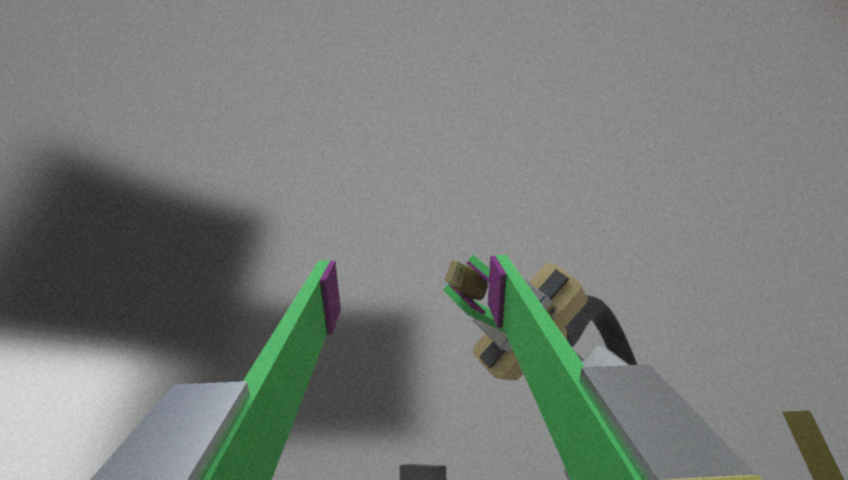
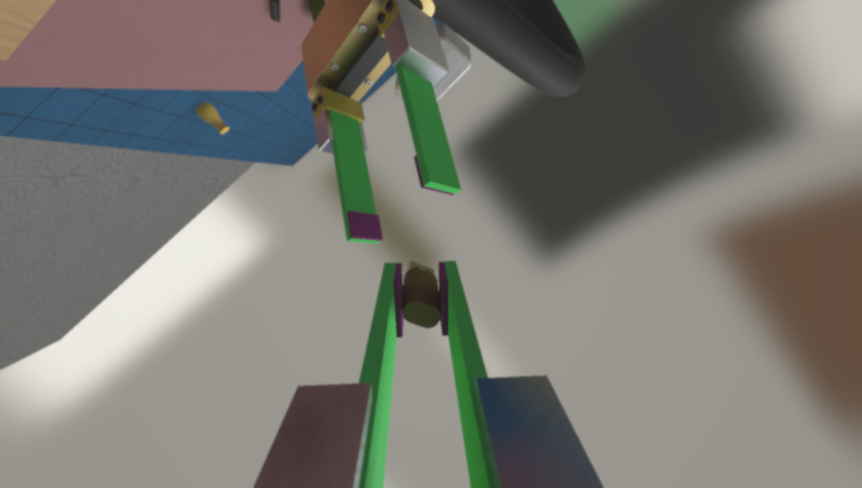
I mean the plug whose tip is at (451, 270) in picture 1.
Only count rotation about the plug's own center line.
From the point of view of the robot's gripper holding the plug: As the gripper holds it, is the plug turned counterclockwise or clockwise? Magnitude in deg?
clockwise, 25°

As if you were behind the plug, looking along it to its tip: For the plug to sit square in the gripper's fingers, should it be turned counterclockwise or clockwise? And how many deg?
counterclockwise, 25°

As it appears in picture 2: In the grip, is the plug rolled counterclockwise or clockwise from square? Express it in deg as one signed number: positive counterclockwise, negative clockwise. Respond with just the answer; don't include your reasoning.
-25
